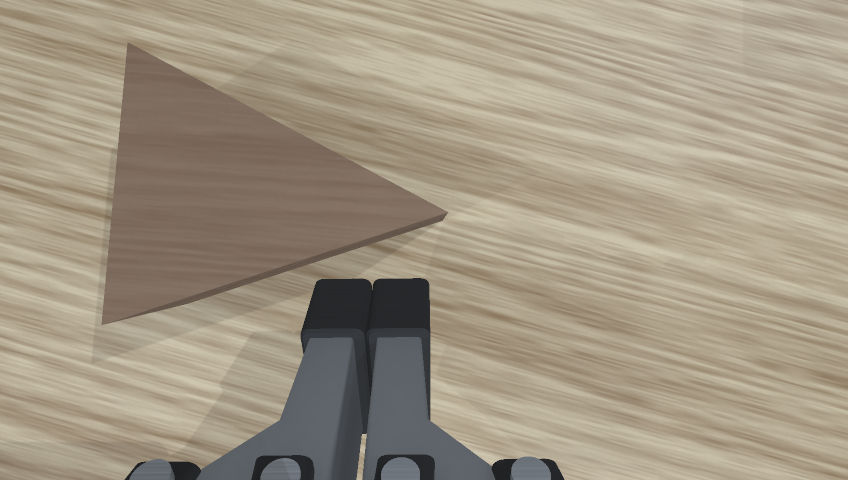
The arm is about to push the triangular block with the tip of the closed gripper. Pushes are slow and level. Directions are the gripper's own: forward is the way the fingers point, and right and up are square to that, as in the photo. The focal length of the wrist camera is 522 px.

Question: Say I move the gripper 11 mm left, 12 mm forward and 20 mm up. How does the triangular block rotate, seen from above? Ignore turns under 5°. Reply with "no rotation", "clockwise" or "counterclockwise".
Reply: counterclockwise

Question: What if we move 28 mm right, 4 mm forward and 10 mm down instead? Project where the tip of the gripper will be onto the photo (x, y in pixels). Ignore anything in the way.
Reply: [509, 349]

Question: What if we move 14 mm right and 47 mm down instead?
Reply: [443, 475]

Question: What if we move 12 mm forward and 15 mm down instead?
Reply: [383, 344]

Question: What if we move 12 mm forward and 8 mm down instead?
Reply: [381, 322]

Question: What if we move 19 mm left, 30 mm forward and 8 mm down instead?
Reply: [311, 275]

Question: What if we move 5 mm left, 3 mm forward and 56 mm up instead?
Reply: [325, 25]
